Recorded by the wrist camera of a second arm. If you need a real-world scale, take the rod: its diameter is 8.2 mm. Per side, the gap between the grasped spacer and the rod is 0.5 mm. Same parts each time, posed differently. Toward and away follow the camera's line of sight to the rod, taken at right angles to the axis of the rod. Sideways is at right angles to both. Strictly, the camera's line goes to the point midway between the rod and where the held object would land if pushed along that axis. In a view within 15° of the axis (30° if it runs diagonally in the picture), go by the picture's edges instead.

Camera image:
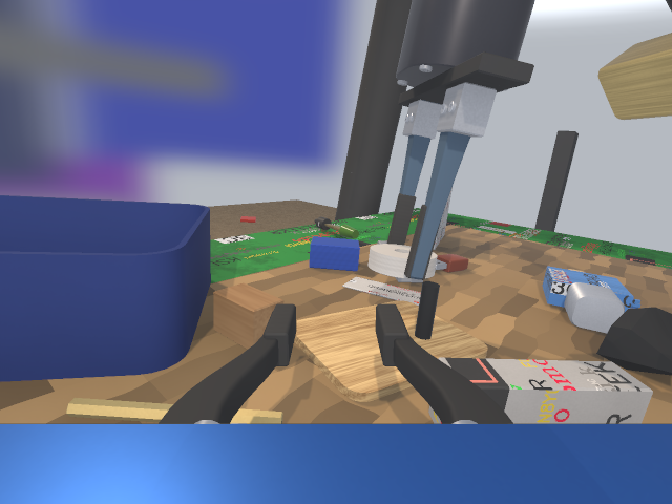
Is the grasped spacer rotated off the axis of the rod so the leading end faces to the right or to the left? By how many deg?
0°

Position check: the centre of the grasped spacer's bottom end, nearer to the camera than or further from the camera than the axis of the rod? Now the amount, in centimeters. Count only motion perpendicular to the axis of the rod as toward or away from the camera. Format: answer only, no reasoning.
1.04 cm further

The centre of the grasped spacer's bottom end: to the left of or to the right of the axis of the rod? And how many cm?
1.56 cm left
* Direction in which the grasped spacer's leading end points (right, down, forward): [-0.09, 0.97, 0.22]
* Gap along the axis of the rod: 0.18 cm

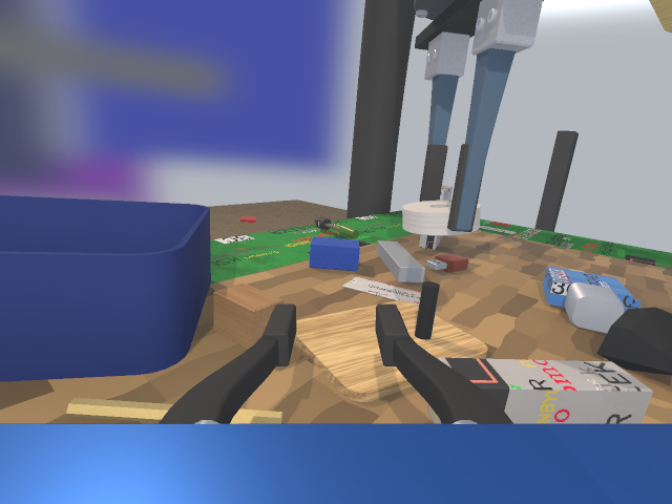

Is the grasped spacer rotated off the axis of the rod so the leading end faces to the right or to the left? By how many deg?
8° right

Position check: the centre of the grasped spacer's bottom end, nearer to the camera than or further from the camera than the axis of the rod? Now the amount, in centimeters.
0.01 cm nearer

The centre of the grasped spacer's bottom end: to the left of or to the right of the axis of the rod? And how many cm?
0.02 cm left
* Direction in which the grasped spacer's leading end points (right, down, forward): [0.06, 0.96, 0.28]
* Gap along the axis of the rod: 2.80 cm

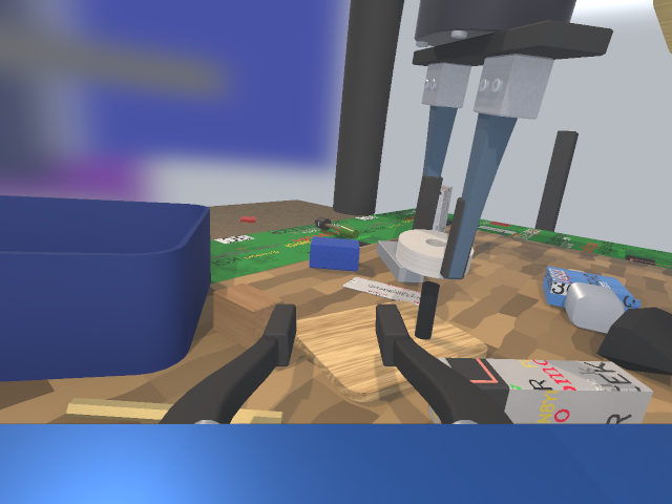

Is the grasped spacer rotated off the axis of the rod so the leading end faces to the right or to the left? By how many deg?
3° left

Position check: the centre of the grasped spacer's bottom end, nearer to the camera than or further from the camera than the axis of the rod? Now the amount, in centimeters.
0.09 cm nearer

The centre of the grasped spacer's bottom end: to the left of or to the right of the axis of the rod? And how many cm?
0.15 cm left
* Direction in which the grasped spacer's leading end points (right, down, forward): [-0.09, 0.91, 0.41]
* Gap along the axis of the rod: 1.13 cm

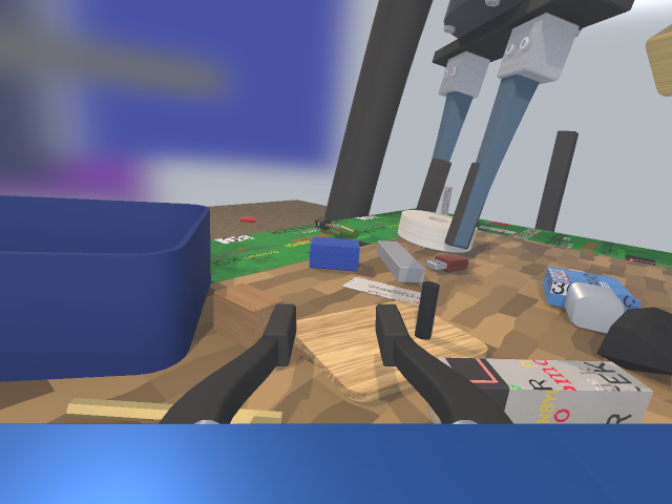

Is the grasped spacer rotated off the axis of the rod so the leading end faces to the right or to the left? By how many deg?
5° left

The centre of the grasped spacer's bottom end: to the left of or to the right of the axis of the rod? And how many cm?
0.21 cm left
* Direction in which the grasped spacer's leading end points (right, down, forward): [-0.16, 0.94, 0.32]
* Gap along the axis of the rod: 2.17 cm

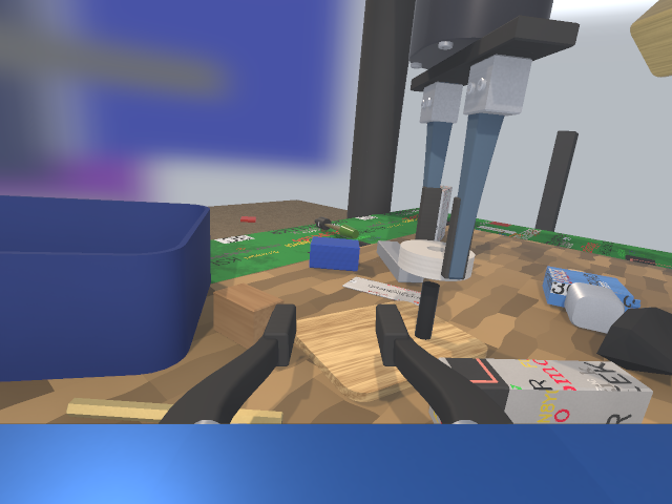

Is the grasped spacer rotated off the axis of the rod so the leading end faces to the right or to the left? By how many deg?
0°

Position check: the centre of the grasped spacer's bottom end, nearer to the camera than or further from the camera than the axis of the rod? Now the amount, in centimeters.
0.00 cm

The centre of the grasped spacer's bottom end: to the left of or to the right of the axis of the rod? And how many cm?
0.00 cm
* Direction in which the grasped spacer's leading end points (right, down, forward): [-0.08, 0.96, 0.27]
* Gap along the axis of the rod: 0.79 cm

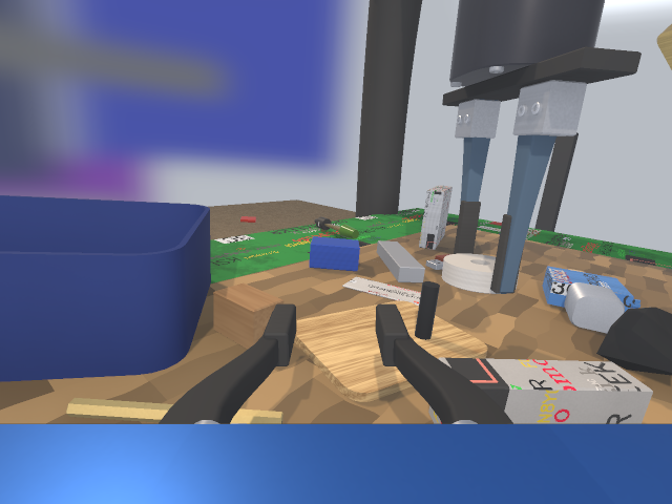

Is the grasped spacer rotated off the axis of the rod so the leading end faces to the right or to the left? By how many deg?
3° right

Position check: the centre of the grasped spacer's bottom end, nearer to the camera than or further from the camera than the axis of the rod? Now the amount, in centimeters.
0.98 cm further

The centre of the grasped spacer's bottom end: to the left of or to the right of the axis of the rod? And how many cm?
2.07 cm right
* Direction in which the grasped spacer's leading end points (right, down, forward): [-0.04, 0.97, 0.24]
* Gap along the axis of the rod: 0.26 cm

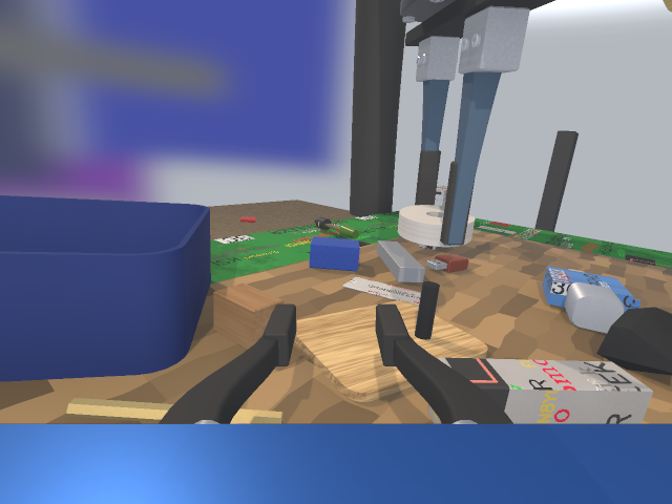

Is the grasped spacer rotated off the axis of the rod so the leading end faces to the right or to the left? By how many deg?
1° right

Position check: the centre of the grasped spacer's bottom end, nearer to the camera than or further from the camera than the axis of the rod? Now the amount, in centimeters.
0.32 cm further

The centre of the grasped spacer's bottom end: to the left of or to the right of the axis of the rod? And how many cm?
0.25 cm left
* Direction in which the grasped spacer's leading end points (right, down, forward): [-0.02, 0.93, 0.38]
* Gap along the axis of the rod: 2.36 cm

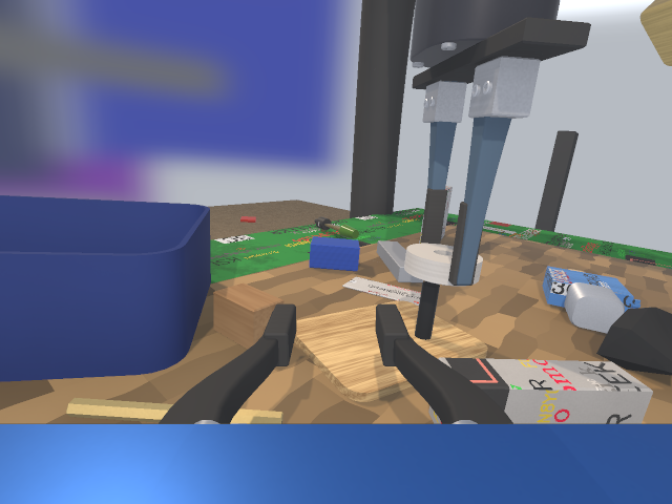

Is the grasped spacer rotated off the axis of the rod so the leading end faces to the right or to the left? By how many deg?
0°

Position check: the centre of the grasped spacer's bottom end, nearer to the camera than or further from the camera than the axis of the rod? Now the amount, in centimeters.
0.26 cm nearer

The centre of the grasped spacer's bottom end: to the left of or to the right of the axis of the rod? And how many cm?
0.34 cm right
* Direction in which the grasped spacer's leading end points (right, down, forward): [-0.08, 0.96, 0.27]
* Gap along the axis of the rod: 0.72 cm
